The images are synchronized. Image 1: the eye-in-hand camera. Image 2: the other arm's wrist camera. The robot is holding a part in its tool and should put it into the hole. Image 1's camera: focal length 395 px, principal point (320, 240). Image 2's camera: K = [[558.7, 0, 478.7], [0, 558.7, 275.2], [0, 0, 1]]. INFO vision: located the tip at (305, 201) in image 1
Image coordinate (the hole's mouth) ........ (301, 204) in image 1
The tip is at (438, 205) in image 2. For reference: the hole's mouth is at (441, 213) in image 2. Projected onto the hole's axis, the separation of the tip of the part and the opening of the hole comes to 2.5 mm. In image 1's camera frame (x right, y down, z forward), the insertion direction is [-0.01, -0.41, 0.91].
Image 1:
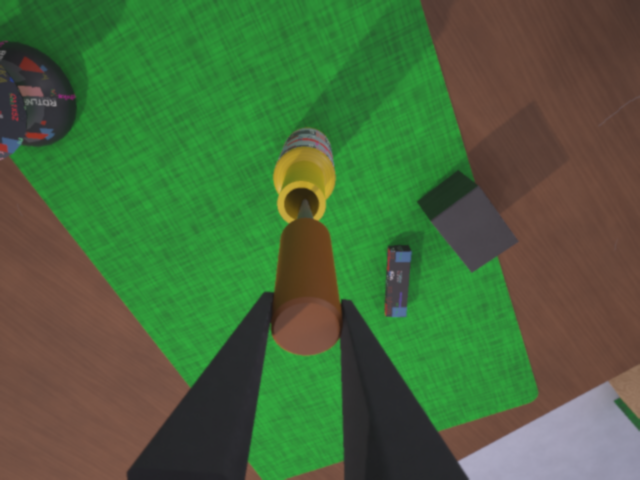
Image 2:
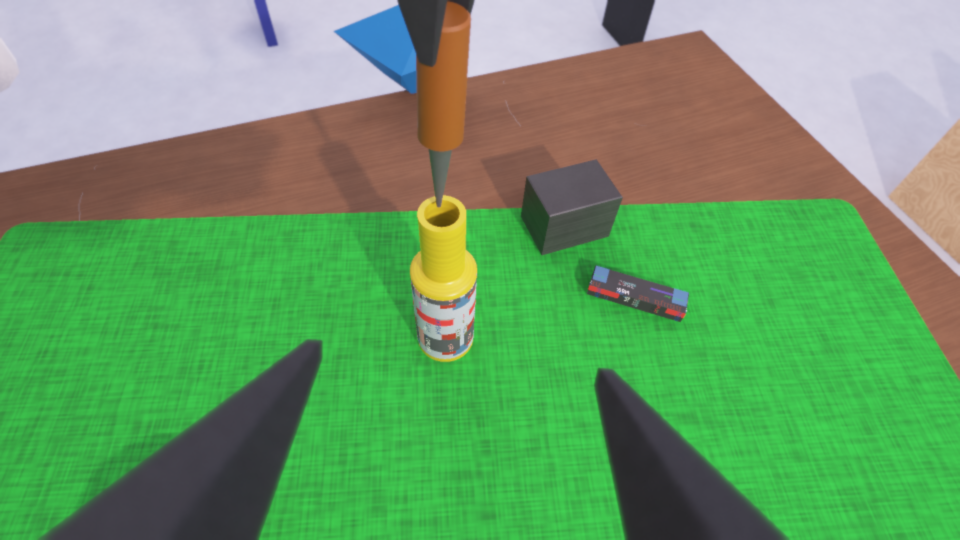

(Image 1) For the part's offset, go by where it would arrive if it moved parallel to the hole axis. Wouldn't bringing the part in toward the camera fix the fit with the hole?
No

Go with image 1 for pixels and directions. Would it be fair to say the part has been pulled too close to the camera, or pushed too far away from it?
pulled

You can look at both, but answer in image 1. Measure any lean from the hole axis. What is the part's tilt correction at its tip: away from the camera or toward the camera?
The tip needs 1.5° away from the camera.

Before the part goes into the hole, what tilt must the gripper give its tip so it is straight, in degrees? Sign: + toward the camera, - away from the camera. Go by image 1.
-1.5°

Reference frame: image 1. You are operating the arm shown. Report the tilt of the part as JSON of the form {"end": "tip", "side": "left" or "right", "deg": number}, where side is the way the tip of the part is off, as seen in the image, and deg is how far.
{"end": "tip", "side": "left", "deg": 2.1}

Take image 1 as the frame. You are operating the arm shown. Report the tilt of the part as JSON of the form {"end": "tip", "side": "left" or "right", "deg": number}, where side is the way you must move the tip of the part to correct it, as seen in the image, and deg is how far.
{"end": "tip", "side": "right", "deg": 2.1}
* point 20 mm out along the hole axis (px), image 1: (299, 220)
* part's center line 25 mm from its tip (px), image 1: (305, 224)
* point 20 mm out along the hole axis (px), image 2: (440, 181)
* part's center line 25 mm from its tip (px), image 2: (439, 163)
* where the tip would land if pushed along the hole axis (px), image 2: (438, 209)
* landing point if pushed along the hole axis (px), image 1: (305, 200)
